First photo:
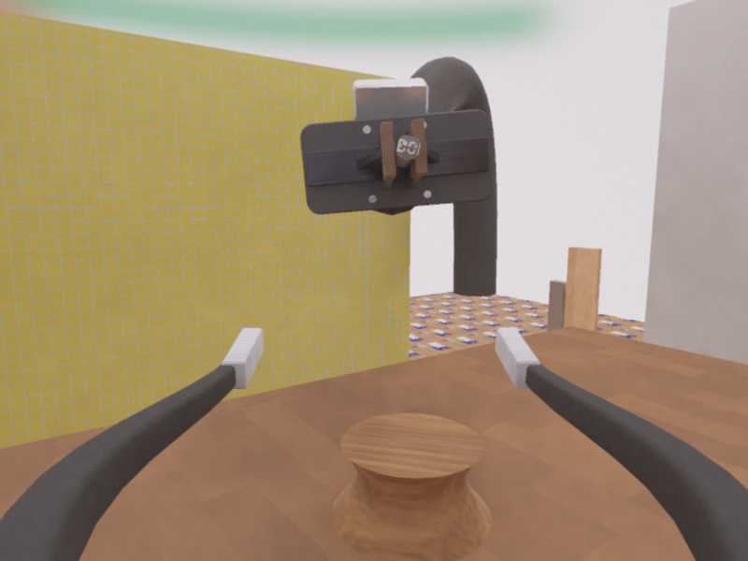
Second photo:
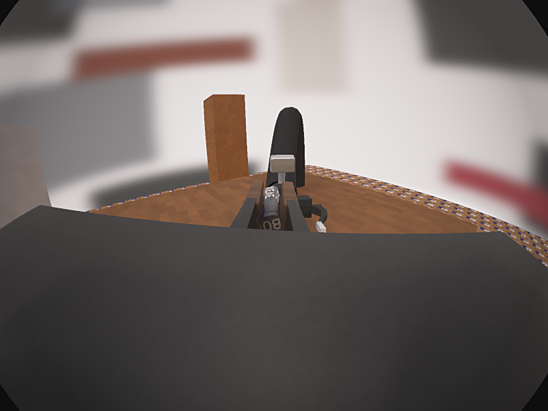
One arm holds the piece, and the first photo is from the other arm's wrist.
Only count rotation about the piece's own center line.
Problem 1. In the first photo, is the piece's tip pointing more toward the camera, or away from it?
toward
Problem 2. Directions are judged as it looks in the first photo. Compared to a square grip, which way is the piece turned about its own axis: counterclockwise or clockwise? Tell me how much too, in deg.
clockwise, 17 deg
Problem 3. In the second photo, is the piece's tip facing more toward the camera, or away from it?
away
